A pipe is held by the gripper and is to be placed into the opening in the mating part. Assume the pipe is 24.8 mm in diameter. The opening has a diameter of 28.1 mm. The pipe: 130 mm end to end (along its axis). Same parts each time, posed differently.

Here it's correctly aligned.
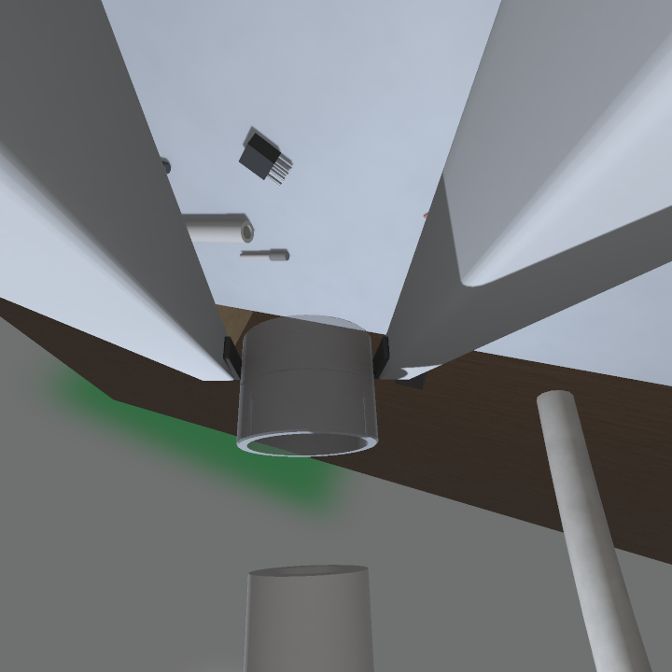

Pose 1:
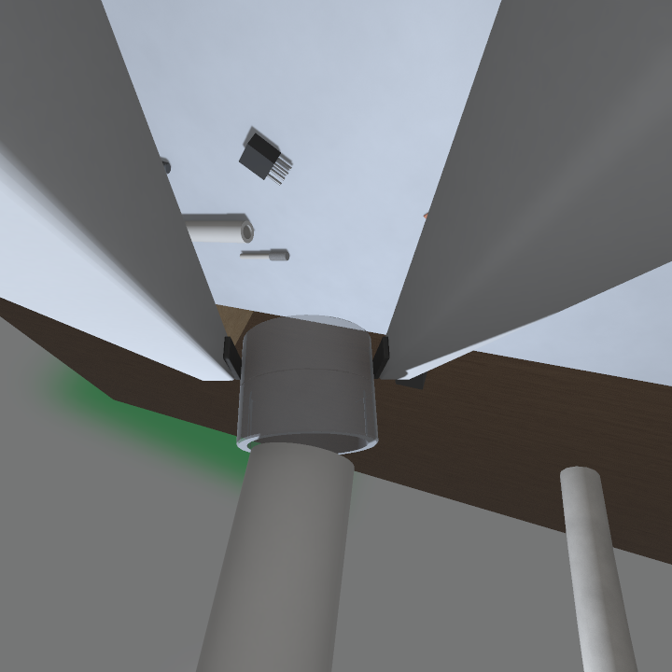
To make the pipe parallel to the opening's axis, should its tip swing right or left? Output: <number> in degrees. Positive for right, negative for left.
-10
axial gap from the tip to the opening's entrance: 2.9 mm

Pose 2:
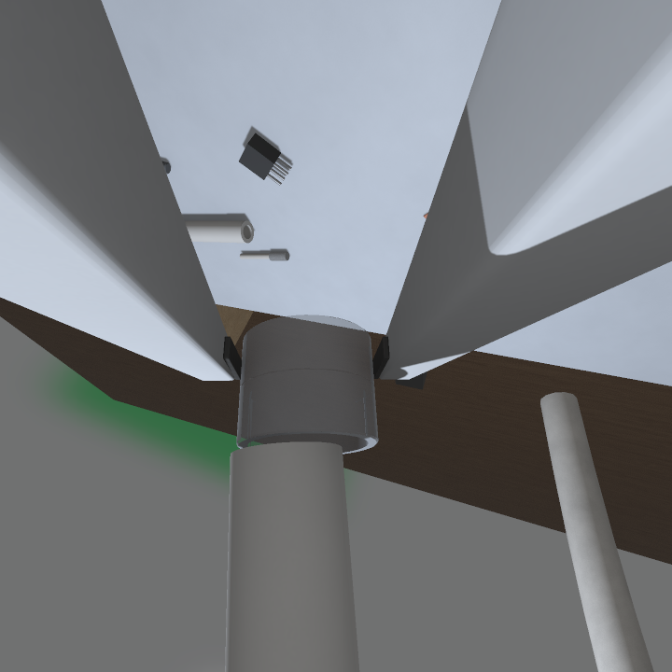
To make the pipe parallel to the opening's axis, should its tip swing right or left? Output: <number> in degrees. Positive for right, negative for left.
2
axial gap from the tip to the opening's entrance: 1.7 mm

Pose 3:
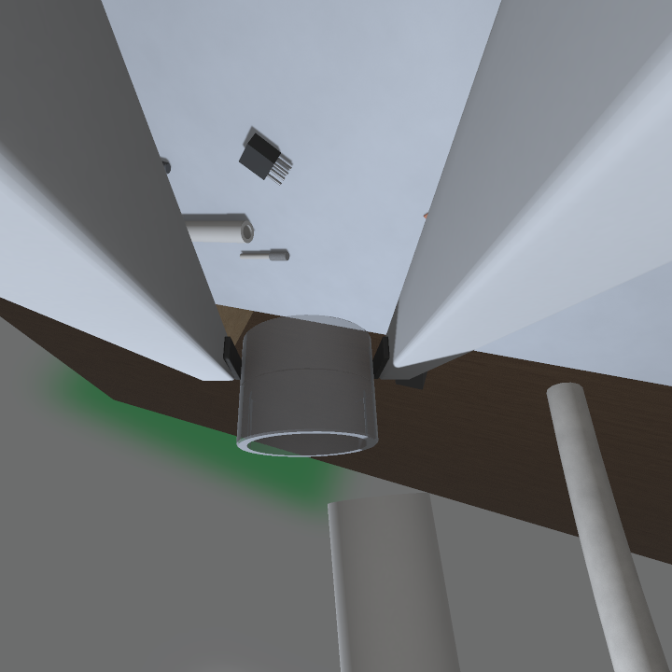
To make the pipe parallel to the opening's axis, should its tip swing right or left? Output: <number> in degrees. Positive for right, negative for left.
3
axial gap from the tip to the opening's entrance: 11.6 mm

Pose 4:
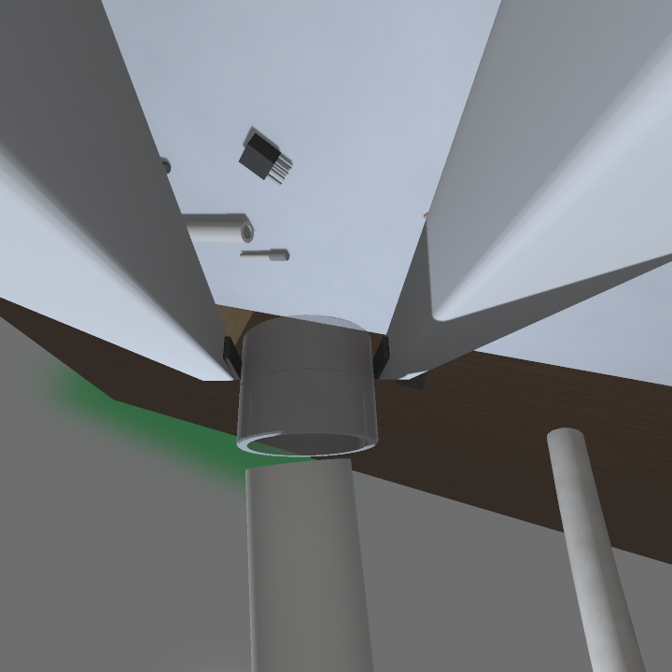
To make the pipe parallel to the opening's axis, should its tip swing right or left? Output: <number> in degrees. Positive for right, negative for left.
4
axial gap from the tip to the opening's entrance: 3.7 mm
